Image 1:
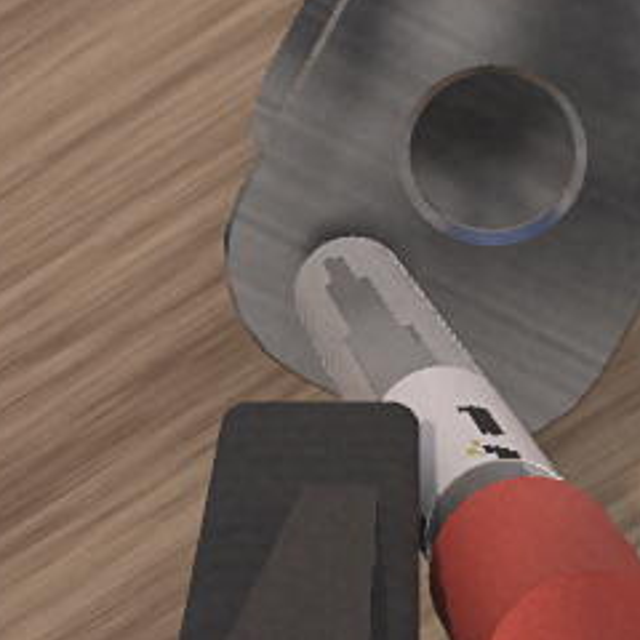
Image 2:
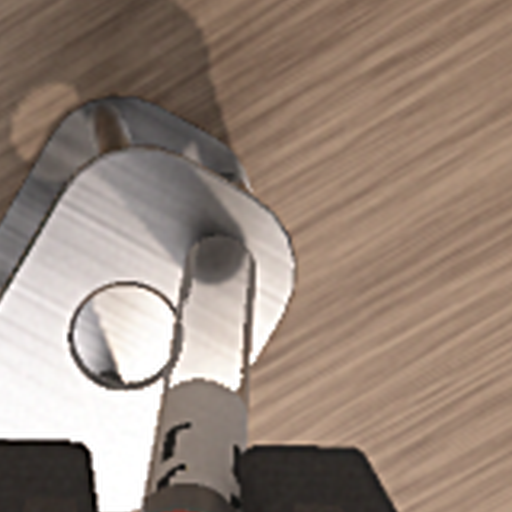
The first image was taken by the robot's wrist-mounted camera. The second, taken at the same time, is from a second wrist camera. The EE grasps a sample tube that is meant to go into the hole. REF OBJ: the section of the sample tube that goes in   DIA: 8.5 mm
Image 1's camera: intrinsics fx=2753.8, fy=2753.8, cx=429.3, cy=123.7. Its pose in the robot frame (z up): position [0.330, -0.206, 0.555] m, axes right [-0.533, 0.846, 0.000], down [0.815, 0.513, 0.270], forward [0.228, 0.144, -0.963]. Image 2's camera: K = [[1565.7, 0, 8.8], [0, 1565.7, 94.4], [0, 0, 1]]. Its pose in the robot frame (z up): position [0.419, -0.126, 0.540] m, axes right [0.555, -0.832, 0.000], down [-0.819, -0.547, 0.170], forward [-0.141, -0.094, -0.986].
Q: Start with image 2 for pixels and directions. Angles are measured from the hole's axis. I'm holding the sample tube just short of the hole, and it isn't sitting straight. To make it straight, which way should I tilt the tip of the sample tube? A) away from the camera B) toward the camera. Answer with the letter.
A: A

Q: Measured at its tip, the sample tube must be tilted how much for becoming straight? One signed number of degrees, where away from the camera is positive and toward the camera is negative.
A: +2°

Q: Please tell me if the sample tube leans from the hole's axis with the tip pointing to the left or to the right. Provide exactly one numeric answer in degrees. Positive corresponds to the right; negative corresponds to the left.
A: 11
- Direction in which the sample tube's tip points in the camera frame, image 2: [0.17, -0.26, 0.95]
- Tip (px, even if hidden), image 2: (220, 266)
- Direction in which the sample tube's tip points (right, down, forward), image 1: [-0.17, -0.17, 0.97]
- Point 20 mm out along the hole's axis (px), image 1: (499, 240)
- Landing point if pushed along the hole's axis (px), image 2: (218, 261)

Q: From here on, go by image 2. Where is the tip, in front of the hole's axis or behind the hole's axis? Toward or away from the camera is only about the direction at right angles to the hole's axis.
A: In front

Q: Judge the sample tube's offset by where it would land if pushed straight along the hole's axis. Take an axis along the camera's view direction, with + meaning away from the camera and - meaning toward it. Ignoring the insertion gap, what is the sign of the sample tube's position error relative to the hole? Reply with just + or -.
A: -
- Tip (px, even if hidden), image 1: (349, 289)
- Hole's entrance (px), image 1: (492, 156)
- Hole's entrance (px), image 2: (125, 337)

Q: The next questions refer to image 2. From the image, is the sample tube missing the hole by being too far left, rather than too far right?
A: No

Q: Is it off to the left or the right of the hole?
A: right
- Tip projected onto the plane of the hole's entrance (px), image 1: (350, 280)

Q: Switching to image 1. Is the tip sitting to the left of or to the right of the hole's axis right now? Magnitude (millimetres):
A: Left, 10.5 mm

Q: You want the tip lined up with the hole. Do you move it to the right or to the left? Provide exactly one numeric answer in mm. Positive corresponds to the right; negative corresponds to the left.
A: 10.5

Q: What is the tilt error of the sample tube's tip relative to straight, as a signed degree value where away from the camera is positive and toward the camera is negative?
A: +6°

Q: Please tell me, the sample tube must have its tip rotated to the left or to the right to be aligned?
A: To the right.
